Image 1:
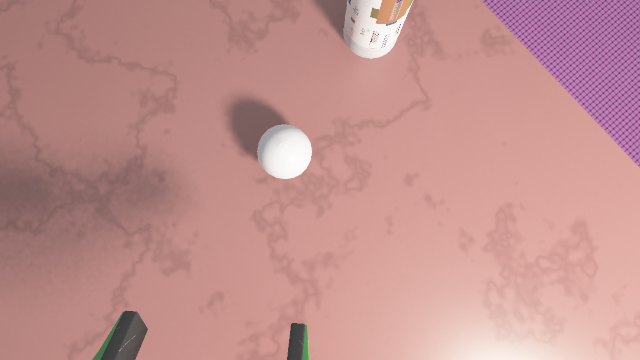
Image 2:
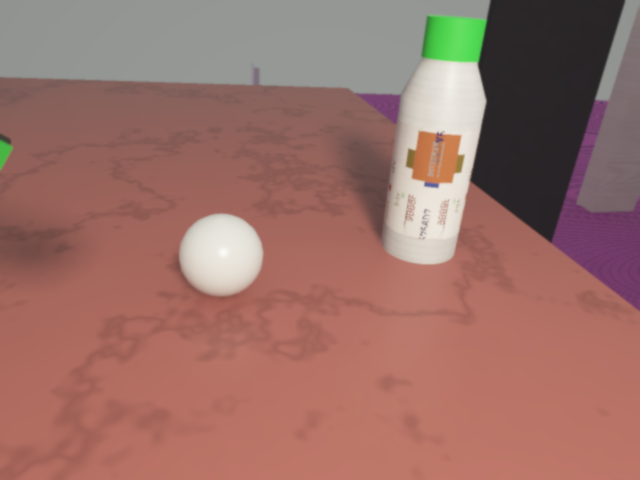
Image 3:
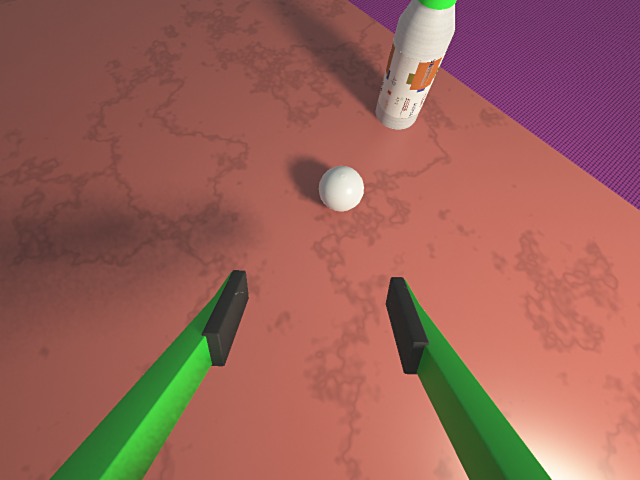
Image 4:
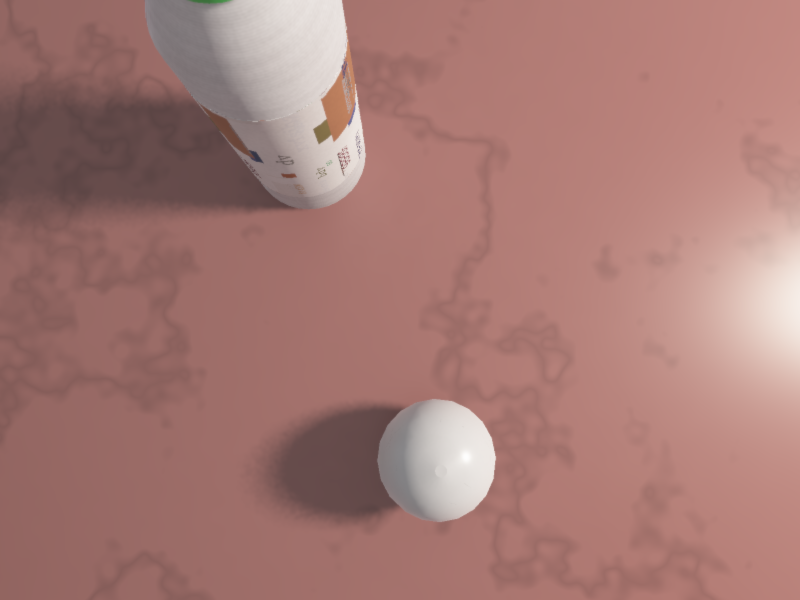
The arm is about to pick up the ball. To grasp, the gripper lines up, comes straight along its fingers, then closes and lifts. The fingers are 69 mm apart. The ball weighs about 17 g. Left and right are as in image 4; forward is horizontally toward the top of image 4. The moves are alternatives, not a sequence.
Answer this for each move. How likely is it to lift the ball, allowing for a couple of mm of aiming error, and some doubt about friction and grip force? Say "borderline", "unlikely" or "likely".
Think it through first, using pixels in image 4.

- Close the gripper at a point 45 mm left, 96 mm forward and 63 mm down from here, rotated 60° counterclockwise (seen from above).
Open fingertips: (469, 293) and (554, 499)
Their height above the table: 27 mm
Way in: clear.
Between the pads: nothing. They close 10 mm short of it.
Answer: unlikely

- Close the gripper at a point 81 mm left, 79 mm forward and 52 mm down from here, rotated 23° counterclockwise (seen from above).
Open fingertips: (364, 574) and (427, 339)
Their height above the table: 38 mm
Way in: clear.
The fingers overlap it by 8 mm from their tips.
They meet a corner or a slope.
That's too steep for friction to hold.
Answer: unlikely

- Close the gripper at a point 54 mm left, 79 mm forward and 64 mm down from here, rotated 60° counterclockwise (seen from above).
Open fingertips: (439, 346) and (522, 555)
Their height above the table: 26 mm
Way in: clear.
The fingers overlap it by 4 mm from their tips.
They meet a corner or a slope.
That's too steep for friction to hold.
Answer: unlikely
